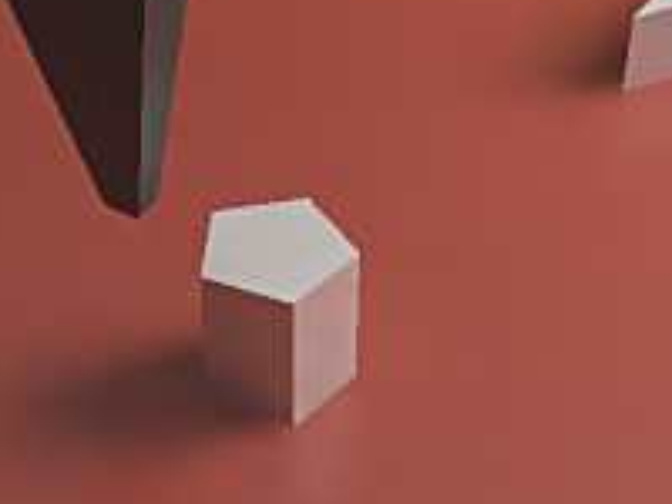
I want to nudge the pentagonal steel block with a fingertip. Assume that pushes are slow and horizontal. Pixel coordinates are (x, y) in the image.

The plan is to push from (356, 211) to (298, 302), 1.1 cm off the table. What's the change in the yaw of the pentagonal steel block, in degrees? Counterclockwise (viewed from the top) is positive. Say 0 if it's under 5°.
0
